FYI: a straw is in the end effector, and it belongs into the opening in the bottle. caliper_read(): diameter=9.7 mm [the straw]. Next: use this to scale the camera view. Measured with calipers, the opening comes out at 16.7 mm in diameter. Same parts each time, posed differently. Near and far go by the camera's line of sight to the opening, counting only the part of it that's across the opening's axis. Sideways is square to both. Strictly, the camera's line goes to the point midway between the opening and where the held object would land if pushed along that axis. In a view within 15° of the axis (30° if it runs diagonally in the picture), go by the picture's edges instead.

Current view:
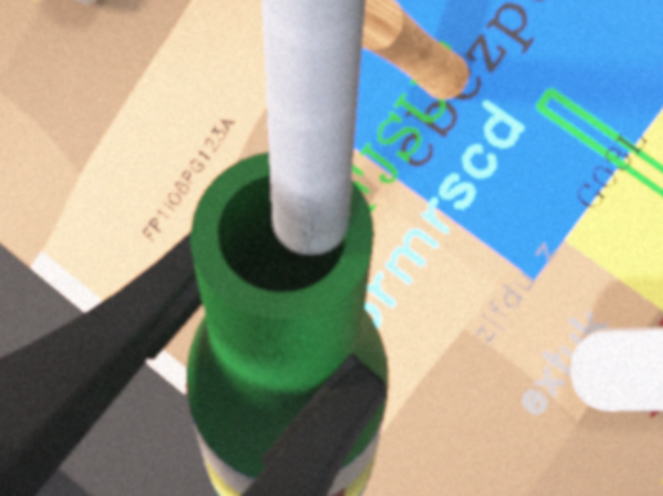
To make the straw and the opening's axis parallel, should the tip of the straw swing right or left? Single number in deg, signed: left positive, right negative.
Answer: 0

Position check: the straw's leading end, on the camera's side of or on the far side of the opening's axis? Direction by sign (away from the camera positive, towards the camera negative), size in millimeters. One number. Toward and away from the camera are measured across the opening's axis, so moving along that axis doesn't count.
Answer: 1.6

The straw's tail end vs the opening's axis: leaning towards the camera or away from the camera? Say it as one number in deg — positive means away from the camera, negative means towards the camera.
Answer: 0

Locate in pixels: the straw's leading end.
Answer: [310, 219]

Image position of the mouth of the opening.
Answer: [282, 232]

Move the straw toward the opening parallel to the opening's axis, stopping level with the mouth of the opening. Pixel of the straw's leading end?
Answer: [310, 220]

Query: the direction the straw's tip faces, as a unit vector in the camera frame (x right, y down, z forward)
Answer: [0.00, 0.41, 0.91]

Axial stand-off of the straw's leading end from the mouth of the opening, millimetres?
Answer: 0.2 mm

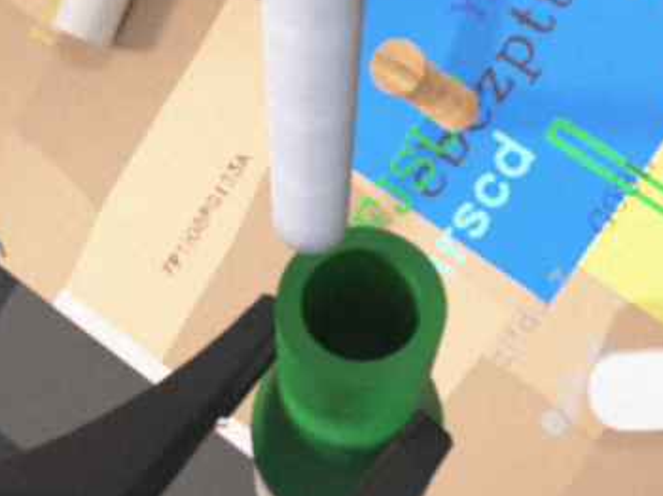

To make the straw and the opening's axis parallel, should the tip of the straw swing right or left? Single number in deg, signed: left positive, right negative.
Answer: 0

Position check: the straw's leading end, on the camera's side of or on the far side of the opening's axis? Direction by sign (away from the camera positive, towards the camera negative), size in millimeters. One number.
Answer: 5.7

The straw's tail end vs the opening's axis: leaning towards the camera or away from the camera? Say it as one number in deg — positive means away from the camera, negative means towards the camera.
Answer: 0

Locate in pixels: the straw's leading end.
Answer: [310, 219]

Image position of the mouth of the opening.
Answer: [361, 304]

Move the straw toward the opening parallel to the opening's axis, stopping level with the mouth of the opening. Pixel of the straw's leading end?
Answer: [310, 262]

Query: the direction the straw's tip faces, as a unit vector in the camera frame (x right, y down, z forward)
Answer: [0.00, 0.41, 0.91]

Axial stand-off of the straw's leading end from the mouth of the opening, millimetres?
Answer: 14.2 mm

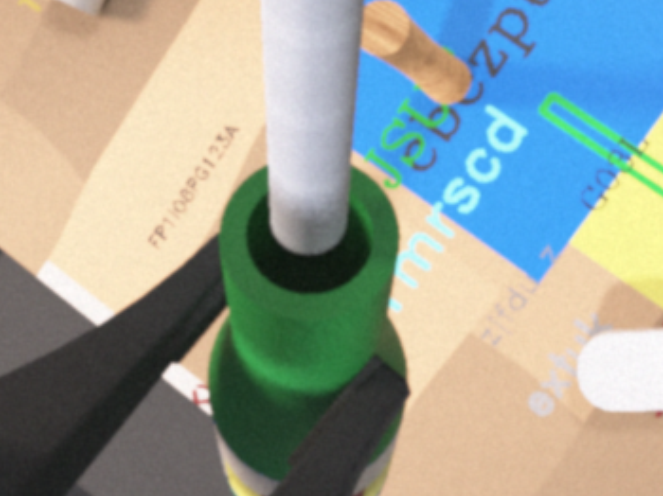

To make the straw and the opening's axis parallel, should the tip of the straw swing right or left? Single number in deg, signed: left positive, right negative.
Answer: 0

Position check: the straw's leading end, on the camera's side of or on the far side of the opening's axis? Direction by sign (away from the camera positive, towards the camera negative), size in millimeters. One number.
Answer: 0.9

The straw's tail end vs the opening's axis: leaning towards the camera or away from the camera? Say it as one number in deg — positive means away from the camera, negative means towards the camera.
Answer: 0

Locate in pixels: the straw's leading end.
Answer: [308, 219]

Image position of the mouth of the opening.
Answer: [309, 235]

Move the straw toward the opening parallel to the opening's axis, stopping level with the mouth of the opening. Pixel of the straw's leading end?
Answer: [308, 228]

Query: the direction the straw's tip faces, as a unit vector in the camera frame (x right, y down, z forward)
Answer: [0.00, 0.41, 0.91]

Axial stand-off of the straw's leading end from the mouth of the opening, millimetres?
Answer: 2.8 mm

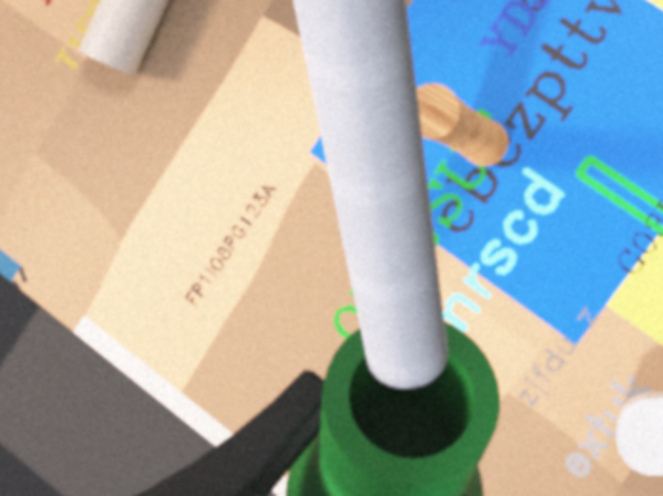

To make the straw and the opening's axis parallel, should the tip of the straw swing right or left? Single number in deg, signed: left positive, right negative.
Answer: 13

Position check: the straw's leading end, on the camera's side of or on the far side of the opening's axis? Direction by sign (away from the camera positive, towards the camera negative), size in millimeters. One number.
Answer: -0.6

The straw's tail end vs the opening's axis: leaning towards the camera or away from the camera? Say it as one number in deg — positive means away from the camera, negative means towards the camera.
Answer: 14

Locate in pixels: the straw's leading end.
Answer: [407, 353]

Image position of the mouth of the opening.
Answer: [411, 396]

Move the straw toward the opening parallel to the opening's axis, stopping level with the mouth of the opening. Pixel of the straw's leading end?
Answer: [397, 397]

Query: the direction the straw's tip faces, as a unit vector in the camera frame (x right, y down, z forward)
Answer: [0.16, 0.65, 0.75]

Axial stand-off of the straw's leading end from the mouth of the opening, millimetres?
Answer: 18.1 mm

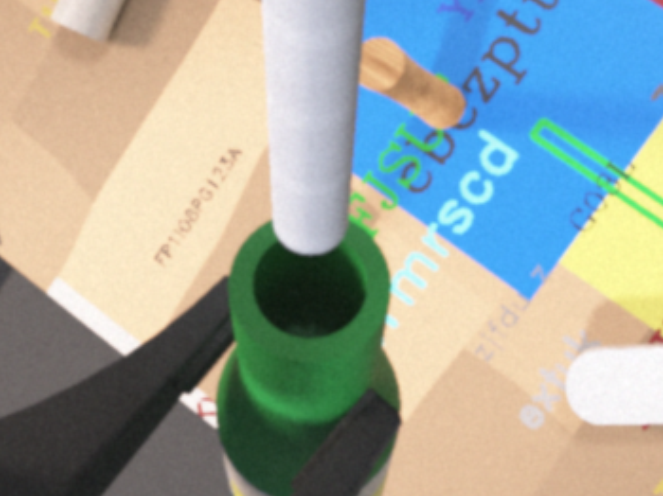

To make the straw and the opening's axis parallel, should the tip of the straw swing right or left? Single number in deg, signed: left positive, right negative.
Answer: 0

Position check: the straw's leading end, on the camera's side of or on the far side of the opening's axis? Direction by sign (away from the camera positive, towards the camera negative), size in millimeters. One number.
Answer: 0.0

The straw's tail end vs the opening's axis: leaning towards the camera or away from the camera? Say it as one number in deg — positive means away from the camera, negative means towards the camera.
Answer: 0

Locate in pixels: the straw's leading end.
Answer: [310, 219]

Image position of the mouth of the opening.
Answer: [310, 284]

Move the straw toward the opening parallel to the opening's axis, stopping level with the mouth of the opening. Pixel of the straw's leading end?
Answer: [310, 284]

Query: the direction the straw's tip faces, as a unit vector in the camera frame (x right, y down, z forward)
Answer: [0.00, 0.41, 0.91]

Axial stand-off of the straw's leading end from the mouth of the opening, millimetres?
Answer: 22.2 mm

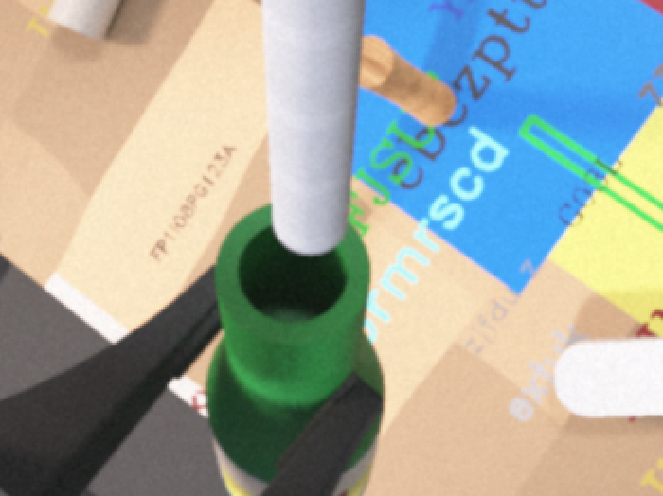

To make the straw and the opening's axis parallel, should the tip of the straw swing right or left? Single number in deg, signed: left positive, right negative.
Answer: 0

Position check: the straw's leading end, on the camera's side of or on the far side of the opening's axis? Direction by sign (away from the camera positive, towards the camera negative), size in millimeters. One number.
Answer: -4.6

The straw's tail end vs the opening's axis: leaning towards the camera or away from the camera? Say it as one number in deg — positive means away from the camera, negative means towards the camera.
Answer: 0

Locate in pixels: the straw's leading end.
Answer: [310, 219]

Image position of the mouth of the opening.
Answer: [293, 270]

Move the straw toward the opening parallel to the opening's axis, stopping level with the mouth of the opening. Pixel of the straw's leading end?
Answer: [309, 299]

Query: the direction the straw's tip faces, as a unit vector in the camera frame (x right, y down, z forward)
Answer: [0.00, 0.41, 0.91]

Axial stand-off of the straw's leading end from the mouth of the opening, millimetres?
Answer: 28.4 mm

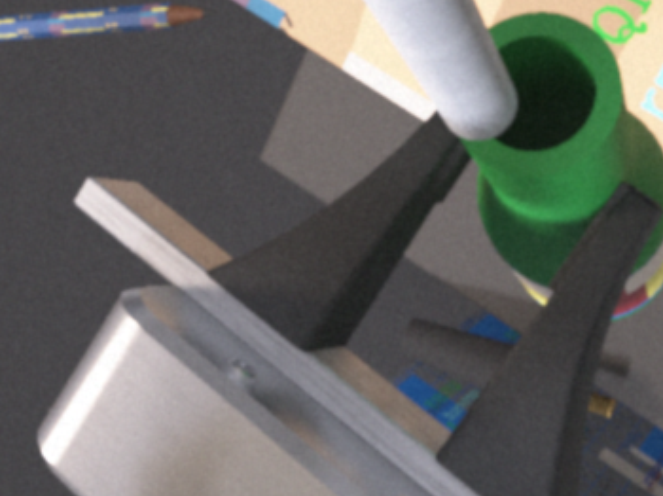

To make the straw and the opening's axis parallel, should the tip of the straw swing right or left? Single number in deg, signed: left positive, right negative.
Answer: 0

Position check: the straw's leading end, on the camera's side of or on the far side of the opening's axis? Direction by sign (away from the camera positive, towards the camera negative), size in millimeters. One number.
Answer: -2.0

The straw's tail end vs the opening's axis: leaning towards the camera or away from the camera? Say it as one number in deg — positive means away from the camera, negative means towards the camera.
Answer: 0

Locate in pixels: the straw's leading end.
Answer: [479, 104]

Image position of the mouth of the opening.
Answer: [534, 93]

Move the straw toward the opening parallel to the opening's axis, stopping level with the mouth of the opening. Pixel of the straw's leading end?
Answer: [492, 128]

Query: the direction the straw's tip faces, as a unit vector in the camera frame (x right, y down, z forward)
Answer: [0.29, 0.19, 0.94]

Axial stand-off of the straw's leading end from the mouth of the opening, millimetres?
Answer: 11.4 mm
